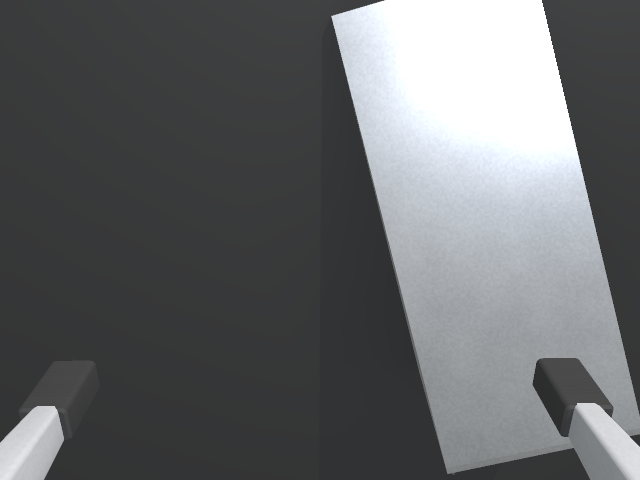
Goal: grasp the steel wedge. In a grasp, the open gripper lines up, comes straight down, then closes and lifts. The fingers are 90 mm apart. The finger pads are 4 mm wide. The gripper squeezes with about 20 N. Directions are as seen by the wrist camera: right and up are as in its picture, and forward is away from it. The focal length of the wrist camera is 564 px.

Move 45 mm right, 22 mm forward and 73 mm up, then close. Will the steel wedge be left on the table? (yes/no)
yes

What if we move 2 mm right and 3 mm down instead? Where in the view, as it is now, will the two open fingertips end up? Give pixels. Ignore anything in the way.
(110, 390) and (545, 388)

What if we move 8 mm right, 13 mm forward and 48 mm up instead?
(155, 153) and (547, 152)

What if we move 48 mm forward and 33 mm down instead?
(163, 447) and (471, 445)

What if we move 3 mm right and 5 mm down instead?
(112, 398) and (547, 396)
